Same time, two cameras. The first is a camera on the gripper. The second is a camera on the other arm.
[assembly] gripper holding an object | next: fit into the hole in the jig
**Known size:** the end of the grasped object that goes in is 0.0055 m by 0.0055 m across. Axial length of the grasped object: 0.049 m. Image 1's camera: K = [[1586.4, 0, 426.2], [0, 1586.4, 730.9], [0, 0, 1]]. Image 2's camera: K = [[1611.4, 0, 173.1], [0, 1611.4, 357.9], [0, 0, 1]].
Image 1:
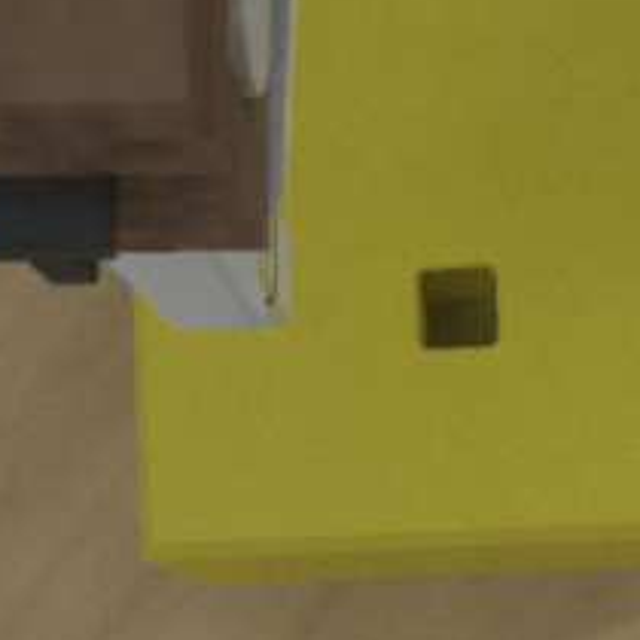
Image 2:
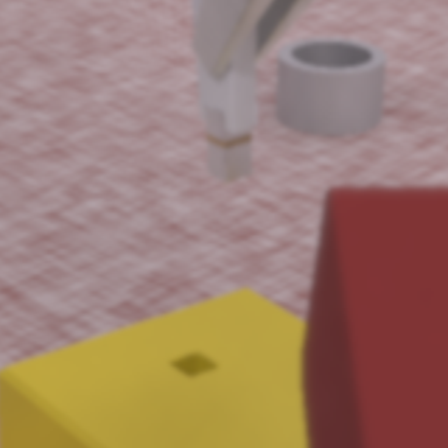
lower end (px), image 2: [230, 174]
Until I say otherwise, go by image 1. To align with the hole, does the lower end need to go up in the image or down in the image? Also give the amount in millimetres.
5.8 mm up
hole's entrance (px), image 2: [194, 363]
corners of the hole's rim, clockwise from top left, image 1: [416, 269], [495, 264], [498, 345], [418, 349]
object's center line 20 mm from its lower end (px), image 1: [178, 176]
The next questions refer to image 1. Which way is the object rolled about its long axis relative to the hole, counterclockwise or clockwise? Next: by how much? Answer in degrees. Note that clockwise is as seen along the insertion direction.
2° clockwise
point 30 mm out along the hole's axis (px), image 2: [196, 196]
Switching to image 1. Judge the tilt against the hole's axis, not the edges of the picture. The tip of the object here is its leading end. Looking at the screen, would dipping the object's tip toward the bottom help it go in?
Yes
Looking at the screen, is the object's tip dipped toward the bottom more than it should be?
No
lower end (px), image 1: [243, 280]
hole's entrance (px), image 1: [457, 307]
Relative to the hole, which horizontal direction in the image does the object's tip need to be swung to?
Right
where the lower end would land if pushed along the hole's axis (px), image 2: [226, 333]
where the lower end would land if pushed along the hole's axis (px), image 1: [320, 385]
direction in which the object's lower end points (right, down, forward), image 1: [0.04, -0.04, 1.00]
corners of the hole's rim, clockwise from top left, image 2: [168, 361], [197, 351], [220, 366], [190, 376]
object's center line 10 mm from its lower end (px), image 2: [228, 116]
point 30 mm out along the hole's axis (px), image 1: [421, 173]
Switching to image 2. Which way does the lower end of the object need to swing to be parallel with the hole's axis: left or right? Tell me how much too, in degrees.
4° left
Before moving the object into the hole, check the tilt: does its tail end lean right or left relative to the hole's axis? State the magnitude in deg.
4° left
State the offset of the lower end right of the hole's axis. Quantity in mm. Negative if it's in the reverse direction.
5.3
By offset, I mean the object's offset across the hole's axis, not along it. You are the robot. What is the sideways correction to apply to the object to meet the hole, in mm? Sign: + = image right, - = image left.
-5.3 mm
